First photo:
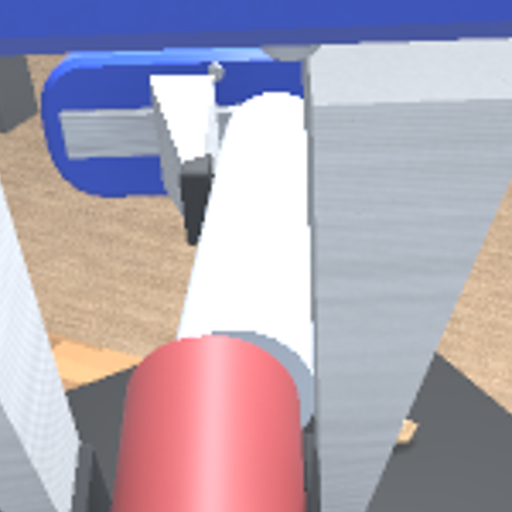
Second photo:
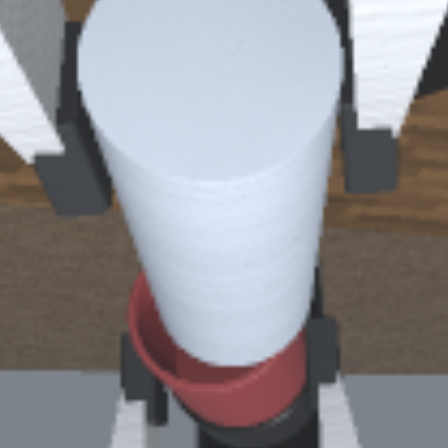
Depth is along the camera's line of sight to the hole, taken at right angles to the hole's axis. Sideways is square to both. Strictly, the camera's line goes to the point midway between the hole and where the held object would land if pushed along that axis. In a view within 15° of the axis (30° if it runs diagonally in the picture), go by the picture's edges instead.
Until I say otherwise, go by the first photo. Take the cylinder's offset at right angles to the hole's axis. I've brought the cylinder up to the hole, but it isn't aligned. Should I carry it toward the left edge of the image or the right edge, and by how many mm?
The left edge, 5.5 mm
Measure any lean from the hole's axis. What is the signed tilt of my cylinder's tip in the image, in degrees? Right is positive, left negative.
-5°
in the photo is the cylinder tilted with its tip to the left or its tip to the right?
left
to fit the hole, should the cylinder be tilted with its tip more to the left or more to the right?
right
